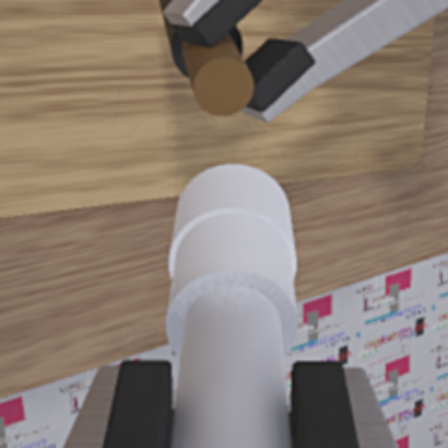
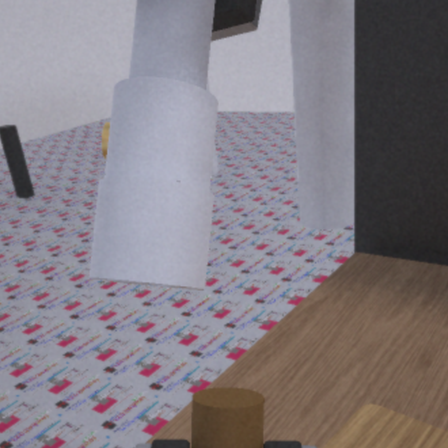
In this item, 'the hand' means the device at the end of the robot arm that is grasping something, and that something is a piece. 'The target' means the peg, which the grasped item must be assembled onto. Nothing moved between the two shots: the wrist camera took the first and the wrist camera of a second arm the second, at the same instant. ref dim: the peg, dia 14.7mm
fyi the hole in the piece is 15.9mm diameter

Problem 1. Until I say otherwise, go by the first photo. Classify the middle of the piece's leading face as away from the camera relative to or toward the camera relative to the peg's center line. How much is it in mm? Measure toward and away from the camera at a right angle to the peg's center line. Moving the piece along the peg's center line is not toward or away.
away, 22.3 mm
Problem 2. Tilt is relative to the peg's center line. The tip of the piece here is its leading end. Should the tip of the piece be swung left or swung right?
It should be swung left.
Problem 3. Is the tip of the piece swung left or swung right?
It's swung right.
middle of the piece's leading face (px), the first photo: (233, 215)
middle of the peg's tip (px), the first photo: (223, 87)
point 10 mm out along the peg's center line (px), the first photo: (229, 101)
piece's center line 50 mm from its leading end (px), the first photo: (231, 355)
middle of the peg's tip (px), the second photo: (228, 397)
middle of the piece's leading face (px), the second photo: (147, 284)
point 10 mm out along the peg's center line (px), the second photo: (229, 348)
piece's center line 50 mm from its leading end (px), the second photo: (170, 63)
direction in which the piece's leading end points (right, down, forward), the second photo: [-0.10, 1.00, 0.00]
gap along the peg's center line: 21.1 mm
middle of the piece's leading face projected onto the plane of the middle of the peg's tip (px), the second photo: (147, 377)
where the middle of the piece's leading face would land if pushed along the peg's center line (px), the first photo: (221, 177)
